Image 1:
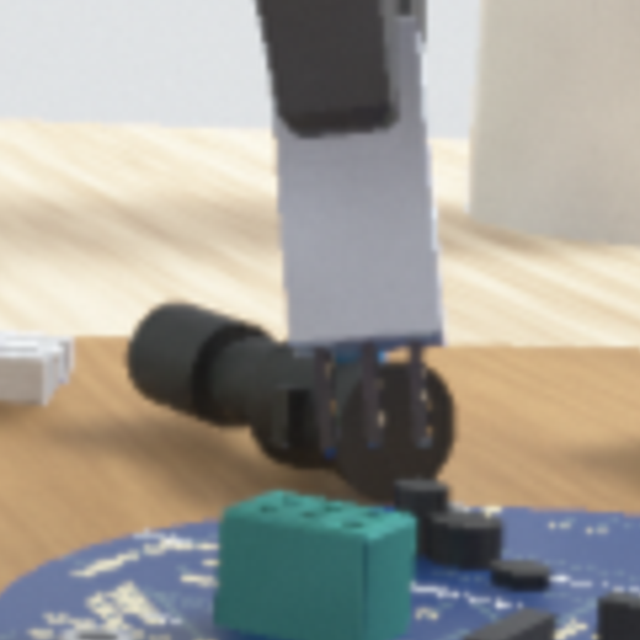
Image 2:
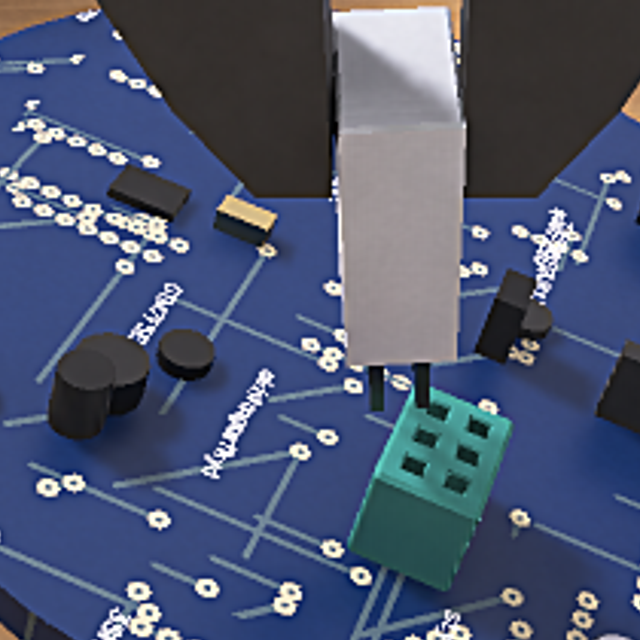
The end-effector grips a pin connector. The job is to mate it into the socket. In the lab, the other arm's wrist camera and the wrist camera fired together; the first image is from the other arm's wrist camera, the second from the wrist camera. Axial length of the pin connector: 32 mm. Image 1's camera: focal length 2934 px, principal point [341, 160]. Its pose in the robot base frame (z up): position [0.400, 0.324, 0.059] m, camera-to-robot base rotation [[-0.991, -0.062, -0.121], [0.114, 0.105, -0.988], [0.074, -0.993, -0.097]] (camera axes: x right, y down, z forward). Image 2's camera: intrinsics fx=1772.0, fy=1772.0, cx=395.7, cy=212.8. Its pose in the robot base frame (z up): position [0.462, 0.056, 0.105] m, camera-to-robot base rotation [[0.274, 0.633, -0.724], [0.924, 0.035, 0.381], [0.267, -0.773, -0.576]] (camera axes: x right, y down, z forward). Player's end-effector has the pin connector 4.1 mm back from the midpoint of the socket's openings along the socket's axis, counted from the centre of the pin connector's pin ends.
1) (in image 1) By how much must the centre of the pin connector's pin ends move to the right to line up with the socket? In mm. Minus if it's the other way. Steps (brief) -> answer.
Leading end at [376, 448], socket at [319, 511]
Gap along the axis ≈ 4.1 mm
Pushed straight in, it lands at [372, 502]
Its miss has a component of 51.9 px to the right
Scale that way ≈ 13.49 px/mm
Offset = 51.9 / 13.49 = 3.8 mm
So: -3.8
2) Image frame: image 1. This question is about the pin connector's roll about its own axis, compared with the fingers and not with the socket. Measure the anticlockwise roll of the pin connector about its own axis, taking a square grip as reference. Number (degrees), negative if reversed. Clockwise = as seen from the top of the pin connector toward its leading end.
4
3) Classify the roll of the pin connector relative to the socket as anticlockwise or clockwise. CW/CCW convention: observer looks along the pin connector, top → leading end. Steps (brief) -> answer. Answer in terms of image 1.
Across its leading end, its midline runs from [323, 452] to [430, 443]
Matched to the socket, that would run from [328, 454] to [425, 442]
So it's rolled about 22° anticlockwise
So: anticlockwise
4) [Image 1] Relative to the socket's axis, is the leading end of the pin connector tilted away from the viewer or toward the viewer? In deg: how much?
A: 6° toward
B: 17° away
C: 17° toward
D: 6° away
C
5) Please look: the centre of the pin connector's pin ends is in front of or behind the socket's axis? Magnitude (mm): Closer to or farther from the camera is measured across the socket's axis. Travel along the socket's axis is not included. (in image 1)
behind, 4.8 mm
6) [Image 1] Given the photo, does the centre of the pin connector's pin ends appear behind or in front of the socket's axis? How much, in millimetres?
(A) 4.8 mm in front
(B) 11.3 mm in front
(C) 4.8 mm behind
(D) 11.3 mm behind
C
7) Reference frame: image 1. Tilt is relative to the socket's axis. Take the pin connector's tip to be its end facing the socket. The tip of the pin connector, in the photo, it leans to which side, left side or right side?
right
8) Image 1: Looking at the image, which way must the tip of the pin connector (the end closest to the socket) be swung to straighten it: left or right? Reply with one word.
left
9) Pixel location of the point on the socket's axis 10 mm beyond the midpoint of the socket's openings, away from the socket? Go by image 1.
[329, 377]
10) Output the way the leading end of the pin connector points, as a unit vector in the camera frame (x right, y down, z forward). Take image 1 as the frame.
[0.07, 0.98, -0.20]
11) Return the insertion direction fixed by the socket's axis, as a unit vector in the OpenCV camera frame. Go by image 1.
[-0.07, 0.99, 0.10]
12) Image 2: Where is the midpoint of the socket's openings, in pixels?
[447, 445]
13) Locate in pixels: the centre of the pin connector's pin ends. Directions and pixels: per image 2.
[396, 367]
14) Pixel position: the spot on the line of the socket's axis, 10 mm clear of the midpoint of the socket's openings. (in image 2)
[485, 352]
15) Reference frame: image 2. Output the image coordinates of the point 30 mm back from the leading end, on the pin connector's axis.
[396, 88]
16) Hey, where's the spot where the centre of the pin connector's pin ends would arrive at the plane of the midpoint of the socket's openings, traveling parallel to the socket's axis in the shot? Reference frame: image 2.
[382, 405]
